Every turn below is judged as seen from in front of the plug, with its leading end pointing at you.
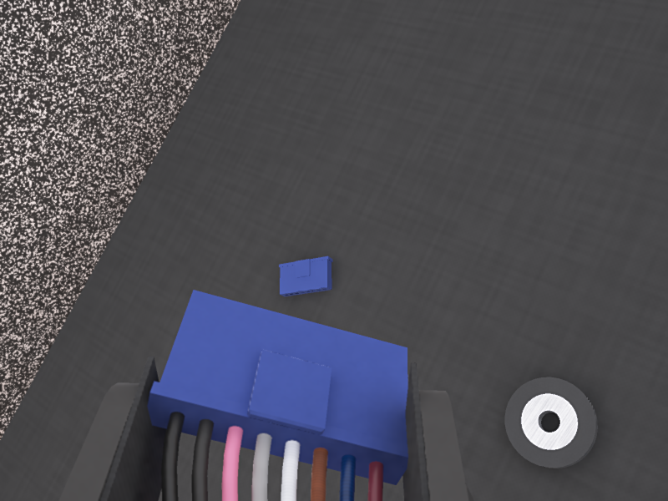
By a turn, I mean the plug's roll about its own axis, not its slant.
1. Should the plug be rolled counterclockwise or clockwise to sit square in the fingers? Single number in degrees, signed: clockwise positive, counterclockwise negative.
16
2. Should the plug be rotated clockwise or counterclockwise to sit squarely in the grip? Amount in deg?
16 degrees clockwise
